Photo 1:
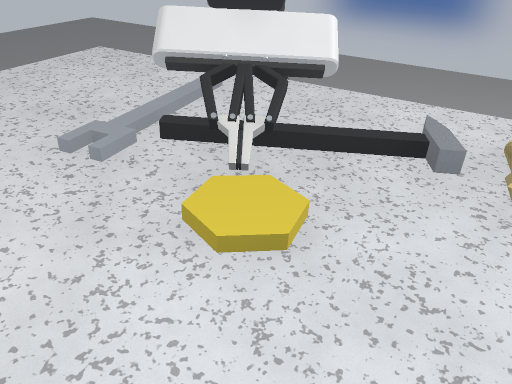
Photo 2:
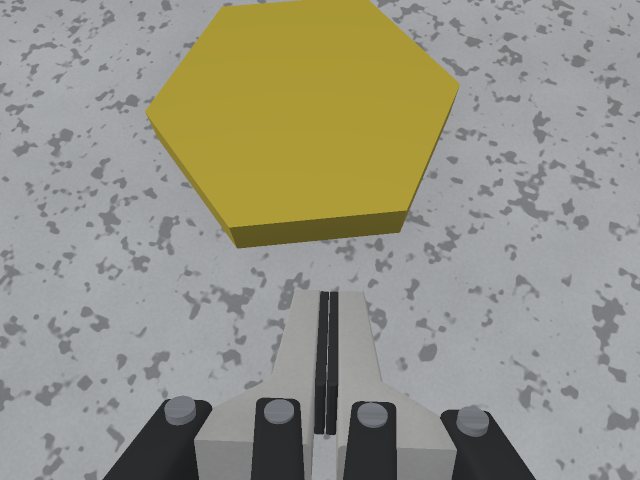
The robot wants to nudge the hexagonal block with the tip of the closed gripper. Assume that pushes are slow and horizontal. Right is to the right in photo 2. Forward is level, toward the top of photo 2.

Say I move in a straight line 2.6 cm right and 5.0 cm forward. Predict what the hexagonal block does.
It slides, and turns counterclockwise by about 30° (seen from above).

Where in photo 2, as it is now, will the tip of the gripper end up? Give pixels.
[425, 134]

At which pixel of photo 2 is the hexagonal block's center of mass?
[305, 112]

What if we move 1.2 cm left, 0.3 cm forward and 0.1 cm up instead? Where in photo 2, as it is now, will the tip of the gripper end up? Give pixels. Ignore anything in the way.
[274, 300]

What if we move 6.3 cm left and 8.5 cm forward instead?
[117, 37]

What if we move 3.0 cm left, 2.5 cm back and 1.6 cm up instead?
[163, 422]

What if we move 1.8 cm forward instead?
[328, 242]

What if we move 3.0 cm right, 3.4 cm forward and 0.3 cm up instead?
[446, 179]
